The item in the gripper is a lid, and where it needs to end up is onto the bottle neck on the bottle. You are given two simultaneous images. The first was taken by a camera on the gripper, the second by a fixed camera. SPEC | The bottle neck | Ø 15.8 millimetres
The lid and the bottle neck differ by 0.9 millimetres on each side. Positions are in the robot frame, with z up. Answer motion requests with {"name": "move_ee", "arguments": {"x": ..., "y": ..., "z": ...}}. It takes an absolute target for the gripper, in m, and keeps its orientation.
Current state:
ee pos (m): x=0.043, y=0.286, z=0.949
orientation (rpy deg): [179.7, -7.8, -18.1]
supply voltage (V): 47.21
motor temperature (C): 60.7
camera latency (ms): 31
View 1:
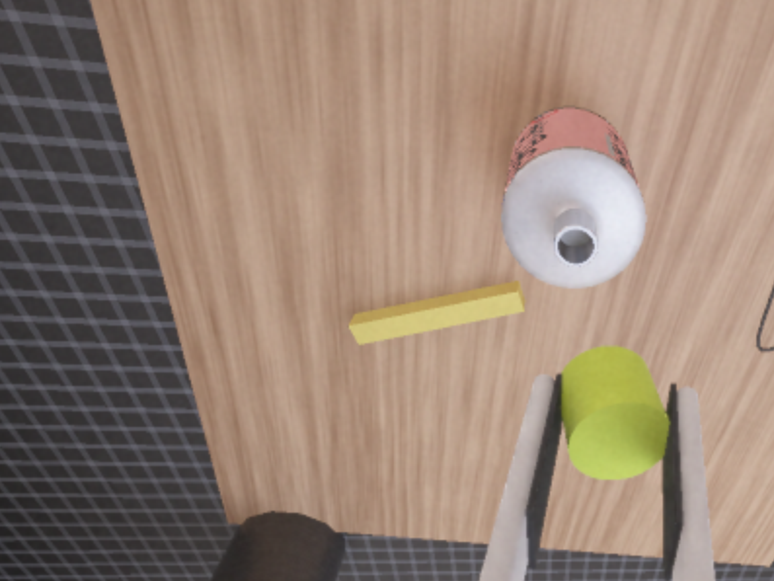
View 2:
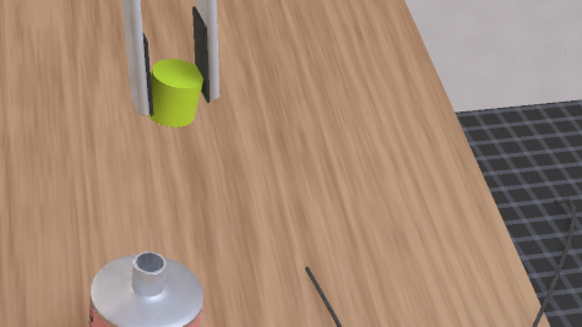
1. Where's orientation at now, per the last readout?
[179.7, -7.8, -18.1]
